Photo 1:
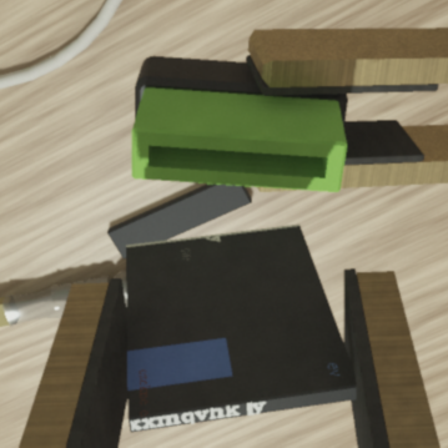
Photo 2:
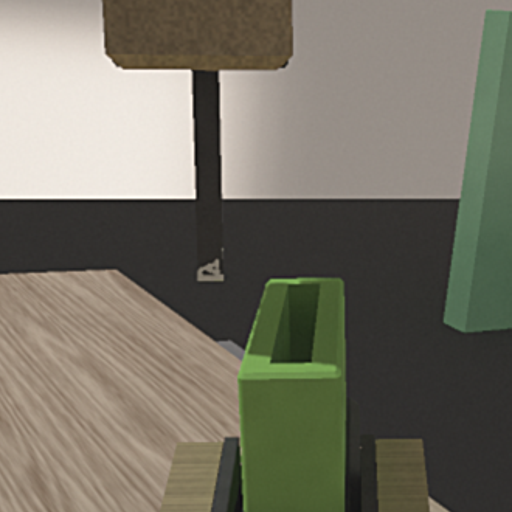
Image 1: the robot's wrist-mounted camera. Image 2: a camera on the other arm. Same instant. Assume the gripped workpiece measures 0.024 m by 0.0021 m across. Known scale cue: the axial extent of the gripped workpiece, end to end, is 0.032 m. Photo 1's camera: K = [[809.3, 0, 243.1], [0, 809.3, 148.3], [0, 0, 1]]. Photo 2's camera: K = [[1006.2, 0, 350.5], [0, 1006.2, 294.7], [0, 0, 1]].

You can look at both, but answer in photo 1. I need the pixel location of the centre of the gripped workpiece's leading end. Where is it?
[214, 240]
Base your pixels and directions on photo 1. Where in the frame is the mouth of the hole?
[237, 162]
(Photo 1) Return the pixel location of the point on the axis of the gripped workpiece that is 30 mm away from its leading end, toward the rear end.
[243, 395]
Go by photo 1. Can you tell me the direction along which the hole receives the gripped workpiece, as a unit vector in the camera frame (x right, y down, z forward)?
[0.02, -0.48, 0.88]
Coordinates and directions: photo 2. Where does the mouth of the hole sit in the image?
[298, 318]
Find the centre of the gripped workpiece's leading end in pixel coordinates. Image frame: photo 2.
[211, 231]
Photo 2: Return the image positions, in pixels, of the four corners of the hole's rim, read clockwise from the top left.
[288, 283], [320, 283], [311, 363], [269, 363]
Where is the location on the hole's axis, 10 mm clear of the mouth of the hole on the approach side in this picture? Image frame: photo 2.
[295, 213]
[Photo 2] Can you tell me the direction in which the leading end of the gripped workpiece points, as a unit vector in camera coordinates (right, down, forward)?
[-0.03, 0.91, 0.41]
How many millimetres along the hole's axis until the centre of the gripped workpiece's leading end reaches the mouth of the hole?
7.9 mm
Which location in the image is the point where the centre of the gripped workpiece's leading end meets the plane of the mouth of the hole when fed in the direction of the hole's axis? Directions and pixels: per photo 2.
[215, 312]
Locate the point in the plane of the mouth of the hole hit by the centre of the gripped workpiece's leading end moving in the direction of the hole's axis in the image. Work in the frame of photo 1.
[216, 208]
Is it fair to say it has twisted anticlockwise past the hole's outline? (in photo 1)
Yes
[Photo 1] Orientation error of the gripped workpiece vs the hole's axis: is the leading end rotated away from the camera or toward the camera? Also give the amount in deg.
Away, 3°
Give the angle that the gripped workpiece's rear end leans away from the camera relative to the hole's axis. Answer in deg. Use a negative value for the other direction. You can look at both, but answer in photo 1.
-3
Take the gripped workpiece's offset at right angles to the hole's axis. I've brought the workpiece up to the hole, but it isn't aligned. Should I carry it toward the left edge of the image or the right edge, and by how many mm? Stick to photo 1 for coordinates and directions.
The right edge, 2.5 mm
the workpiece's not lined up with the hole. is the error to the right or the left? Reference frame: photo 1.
to the left
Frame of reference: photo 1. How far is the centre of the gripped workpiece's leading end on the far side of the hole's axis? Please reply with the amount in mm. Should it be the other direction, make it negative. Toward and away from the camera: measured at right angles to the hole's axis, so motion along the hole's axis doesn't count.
8.1
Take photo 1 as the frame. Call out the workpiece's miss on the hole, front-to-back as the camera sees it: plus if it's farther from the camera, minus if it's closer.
+8.1 mm
